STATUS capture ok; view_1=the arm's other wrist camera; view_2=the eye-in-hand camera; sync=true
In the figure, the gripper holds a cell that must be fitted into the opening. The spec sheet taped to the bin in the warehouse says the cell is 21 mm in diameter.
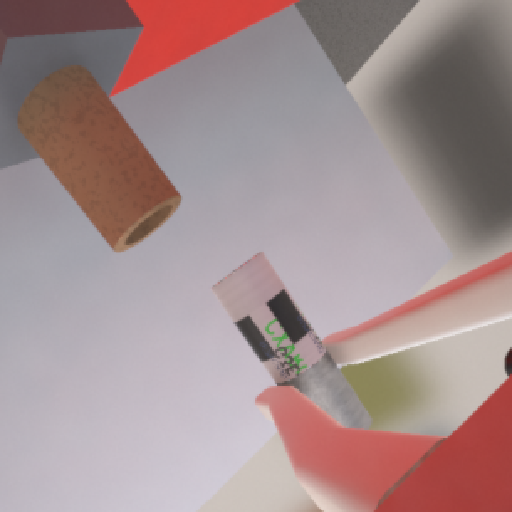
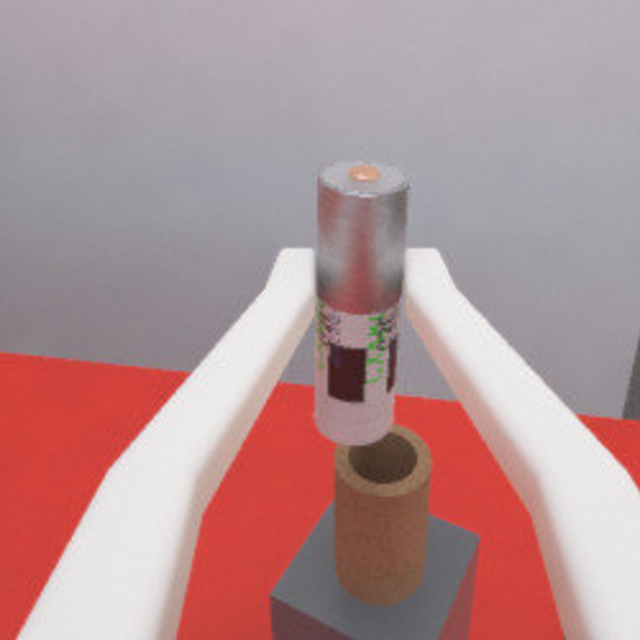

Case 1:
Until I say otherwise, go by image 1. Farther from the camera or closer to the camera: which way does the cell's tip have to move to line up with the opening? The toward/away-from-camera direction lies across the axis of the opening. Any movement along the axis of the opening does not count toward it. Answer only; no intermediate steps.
Farther
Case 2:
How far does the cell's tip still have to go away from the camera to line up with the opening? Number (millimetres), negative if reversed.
12.9
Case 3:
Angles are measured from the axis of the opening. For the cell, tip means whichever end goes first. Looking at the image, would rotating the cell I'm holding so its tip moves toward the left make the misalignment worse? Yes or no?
No
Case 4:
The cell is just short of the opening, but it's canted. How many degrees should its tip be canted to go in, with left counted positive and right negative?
+2°
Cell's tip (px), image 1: [235, 269]
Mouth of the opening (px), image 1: [148, 225]
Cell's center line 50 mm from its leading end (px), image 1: [316, 389]
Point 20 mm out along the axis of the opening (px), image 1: [184, 272]
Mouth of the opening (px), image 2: [382, 456]
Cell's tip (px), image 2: [353, 418]
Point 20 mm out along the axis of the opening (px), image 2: [384, 405]
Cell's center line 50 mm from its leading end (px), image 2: [360, 253]
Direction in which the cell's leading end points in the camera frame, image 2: [-0.03, 0.92, 0.39]
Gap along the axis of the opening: 30.9 mm
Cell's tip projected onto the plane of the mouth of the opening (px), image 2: [352, 501]
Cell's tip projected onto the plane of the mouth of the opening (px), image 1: [177, 190]
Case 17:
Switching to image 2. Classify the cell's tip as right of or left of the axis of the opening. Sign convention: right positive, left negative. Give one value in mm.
-8.6
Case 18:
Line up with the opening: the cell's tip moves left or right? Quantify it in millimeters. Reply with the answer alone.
Right, 8.6 mm
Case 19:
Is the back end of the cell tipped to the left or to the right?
right
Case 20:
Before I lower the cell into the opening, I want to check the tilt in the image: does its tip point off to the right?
No
